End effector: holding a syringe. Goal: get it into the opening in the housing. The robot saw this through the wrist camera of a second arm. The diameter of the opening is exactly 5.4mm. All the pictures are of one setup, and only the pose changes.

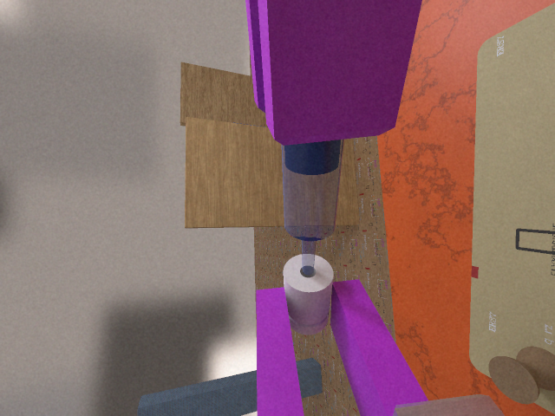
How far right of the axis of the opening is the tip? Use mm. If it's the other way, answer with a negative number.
0
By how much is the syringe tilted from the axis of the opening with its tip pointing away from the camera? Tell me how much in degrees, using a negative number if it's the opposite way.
0
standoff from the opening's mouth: 0 mm

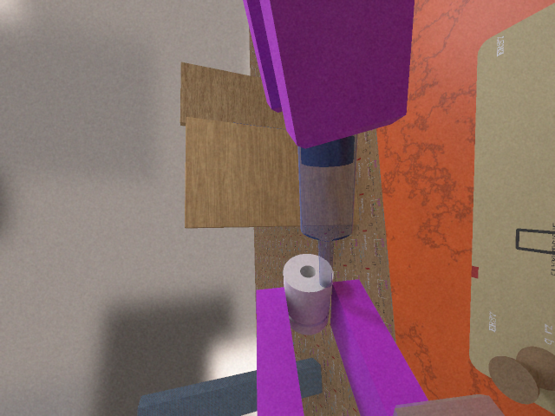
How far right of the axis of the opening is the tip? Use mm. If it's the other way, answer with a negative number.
6
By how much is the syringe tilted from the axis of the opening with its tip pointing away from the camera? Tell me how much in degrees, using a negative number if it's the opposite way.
-12
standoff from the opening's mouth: 1 mm

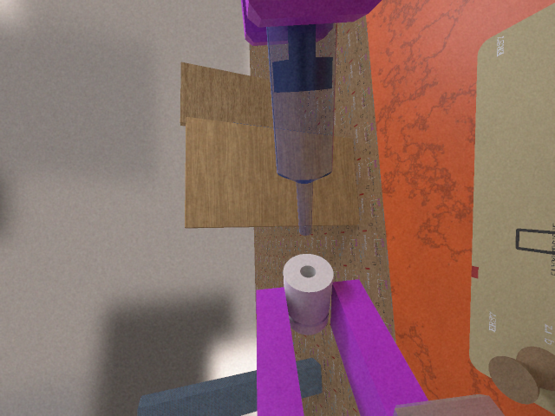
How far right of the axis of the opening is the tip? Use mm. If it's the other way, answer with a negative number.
-1
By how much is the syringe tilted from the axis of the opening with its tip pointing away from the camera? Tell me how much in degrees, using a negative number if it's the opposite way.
-7
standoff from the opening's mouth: 17 mm

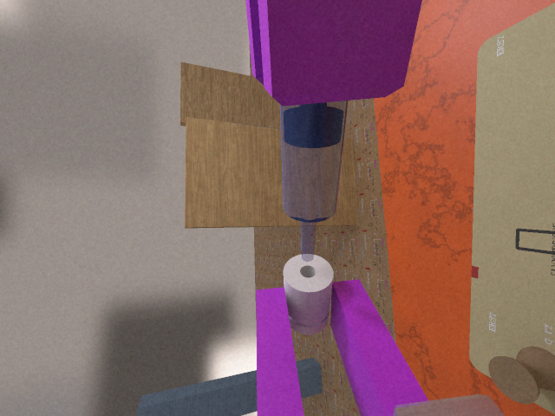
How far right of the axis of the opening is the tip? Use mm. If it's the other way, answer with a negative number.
0
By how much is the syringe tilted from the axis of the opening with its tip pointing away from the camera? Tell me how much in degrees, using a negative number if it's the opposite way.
0
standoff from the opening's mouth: 7 mm

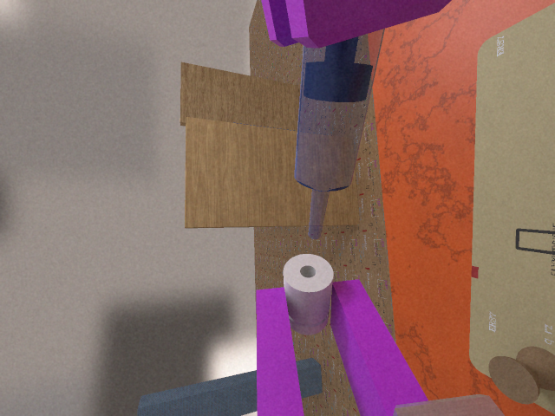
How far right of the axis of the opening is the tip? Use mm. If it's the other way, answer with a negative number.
2
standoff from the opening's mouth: 16 mm

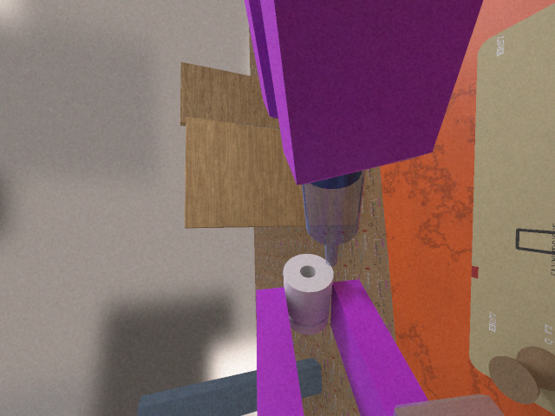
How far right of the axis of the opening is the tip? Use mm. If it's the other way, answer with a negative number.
8
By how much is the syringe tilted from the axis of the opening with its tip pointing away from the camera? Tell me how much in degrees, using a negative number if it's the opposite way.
12
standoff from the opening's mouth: 2 mm

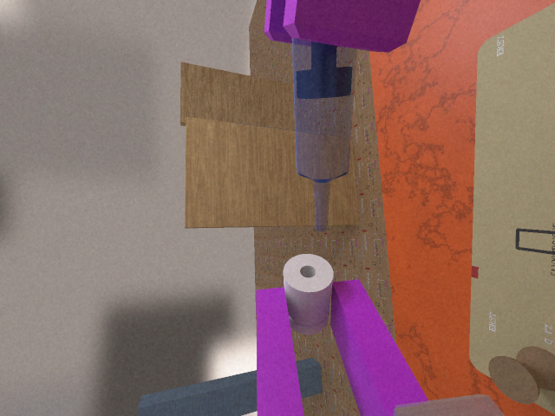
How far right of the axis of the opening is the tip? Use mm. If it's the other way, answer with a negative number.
4
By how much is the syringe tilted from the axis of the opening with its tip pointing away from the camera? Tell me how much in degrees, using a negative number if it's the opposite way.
-7
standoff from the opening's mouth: 15 mm

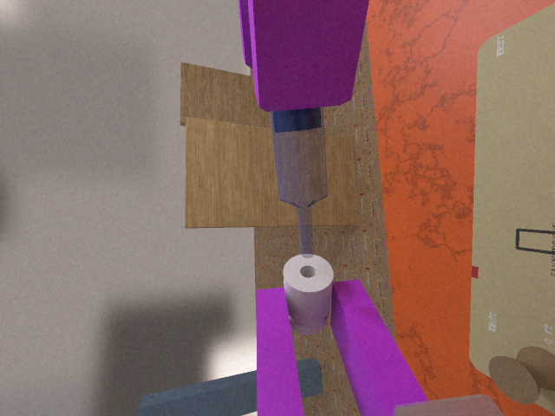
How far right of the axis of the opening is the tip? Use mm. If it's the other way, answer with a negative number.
0
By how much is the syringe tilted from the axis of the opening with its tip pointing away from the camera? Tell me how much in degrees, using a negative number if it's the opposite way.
-19
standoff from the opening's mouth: 7 mm
